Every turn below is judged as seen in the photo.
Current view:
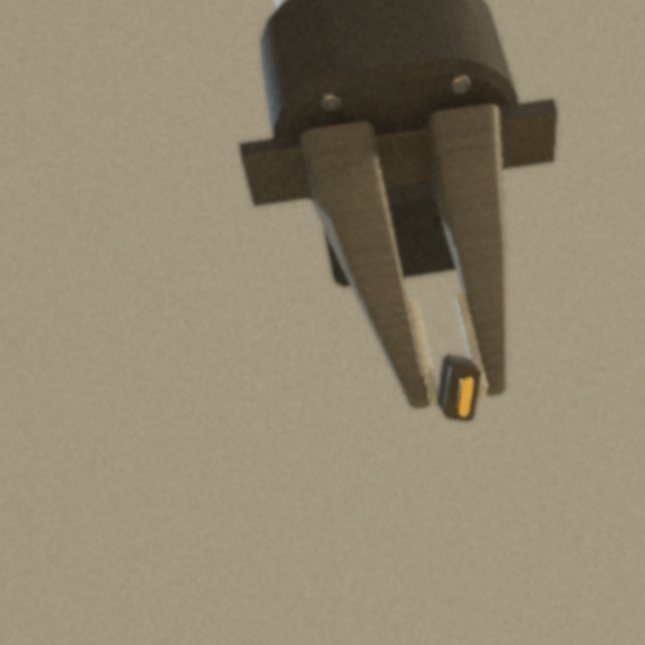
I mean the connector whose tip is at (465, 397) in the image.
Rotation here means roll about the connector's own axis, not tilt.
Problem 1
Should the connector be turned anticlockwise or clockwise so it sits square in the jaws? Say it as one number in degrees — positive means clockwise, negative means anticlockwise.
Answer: -18
